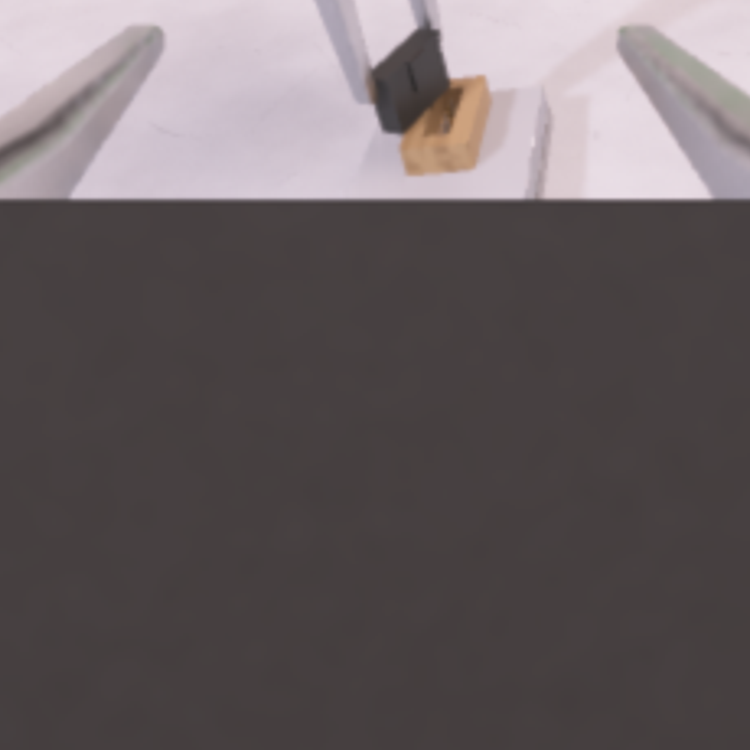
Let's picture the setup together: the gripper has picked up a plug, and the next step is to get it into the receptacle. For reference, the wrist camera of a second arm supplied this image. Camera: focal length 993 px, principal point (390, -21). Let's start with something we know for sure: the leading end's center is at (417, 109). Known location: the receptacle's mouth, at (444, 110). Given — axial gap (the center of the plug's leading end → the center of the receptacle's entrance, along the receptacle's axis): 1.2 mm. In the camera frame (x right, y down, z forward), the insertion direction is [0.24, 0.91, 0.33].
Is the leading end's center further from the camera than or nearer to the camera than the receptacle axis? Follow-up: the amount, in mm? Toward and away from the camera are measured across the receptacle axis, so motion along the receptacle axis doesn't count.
2 mm further
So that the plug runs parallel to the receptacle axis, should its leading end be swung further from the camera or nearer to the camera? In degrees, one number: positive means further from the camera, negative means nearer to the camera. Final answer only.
-2.5
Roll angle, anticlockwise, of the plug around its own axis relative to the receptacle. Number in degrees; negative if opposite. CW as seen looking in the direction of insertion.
-22.7
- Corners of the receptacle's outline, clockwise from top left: (438, 89), (464, 86), (450, 133), (421, 136)
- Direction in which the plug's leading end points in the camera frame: [0.25, 0.89, 0.37]
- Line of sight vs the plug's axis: 60.6°
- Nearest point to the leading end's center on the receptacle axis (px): (443, 106)
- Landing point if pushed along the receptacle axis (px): (419, 113)
